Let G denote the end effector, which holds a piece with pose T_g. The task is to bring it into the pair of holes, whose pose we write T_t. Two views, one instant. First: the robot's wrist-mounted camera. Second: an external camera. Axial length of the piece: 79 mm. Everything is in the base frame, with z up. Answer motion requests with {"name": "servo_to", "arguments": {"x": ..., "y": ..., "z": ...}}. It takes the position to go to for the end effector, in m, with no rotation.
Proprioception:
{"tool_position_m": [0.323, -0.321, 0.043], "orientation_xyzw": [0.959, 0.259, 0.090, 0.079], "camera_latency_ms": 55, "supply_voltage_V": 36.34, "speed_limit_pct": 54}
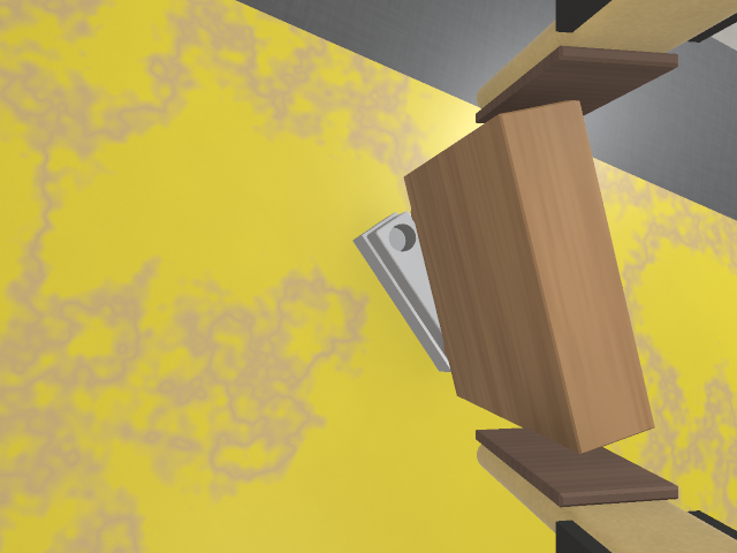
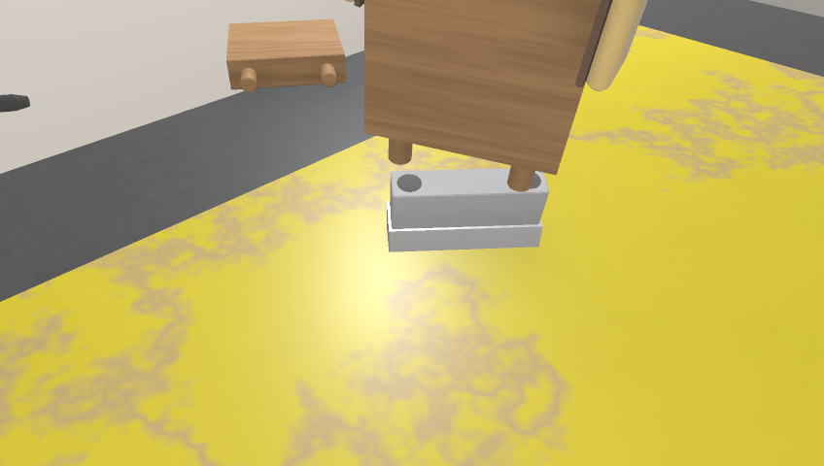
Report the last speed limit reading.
54%
